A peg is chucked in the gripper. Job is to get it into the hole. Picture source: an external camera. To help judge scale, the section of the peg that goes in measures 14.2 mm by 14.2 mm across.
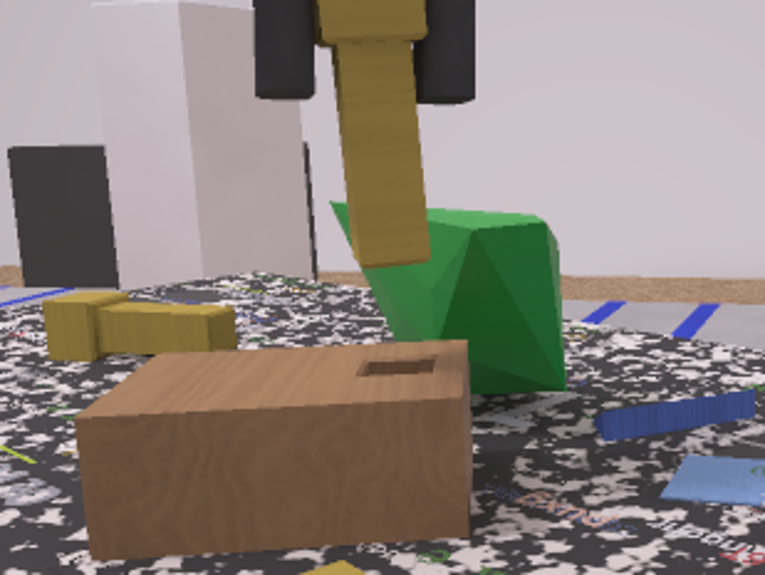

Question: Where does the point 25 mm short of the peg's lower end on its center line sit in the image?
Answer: (379, 140)
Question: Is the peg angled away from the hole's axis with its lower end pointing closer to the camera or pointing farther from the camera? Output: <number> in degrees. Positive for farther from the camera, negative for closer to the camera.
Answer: 0
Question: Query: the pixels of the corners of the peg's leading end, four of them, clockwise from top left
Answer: (358, 261), (416, 255), (426, 262), (365, 269)
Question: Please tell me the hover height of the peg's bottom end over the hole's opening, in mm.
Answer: 21.6
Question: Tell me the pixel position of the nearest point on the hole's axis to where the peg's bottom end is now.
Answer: (392, 263)
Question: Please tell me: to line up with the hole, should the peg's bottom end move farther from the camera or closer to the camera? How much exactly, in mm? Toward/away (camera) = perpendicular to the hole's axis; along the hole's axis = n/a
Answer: Can't tell exactly from this view: probably between 7.0 mm closer and 3.0 mm farther. A closer look or another angle would help.
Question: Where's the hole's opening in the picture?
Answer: (398, 365)
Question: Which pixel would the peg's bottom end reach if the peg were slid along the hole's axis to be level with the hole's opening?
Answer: (397, 363)
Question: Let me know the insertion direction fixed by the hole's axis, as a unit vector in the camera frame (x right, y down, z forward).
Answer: [0.03, 0.98, 0.18]
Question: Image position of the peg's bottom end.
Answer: (391, 262)
